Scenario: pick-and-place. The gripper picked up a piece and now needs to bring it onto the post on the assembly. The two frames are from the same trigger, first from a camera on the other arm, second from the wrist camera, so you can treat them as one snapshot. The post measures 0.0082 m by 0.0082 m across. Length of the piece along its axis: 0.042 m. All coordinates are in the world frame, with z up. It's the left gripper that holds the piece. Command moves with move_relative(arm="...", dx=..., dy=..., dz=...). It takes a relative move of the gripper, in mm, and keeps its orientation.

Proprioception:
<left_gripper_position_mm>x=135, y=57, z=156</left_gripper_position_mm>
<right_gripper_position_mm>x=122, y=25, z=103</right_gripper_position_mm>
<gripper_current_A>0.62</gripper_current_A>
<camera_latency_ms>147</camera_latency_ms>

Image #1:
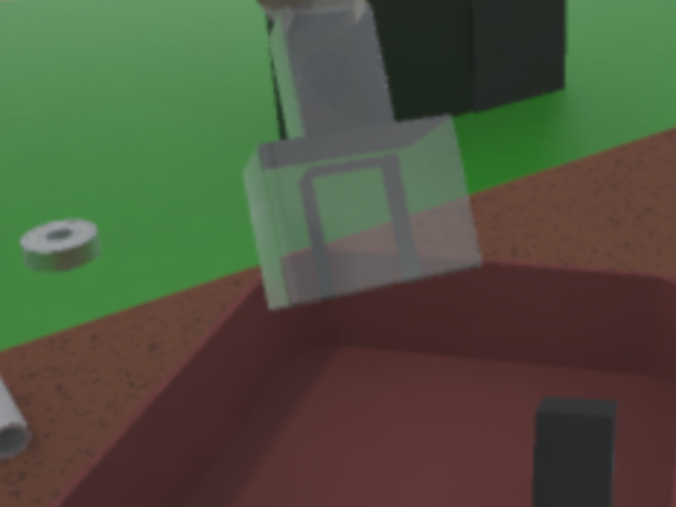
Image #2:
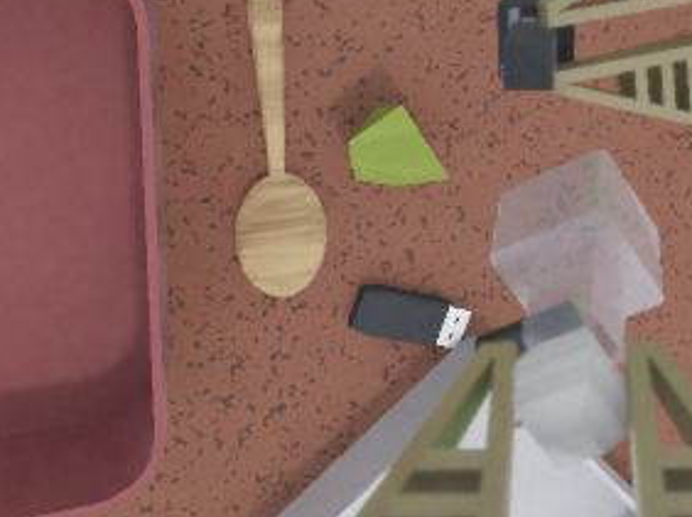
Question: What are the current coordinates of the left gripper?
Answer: x=135, y=57, z=156
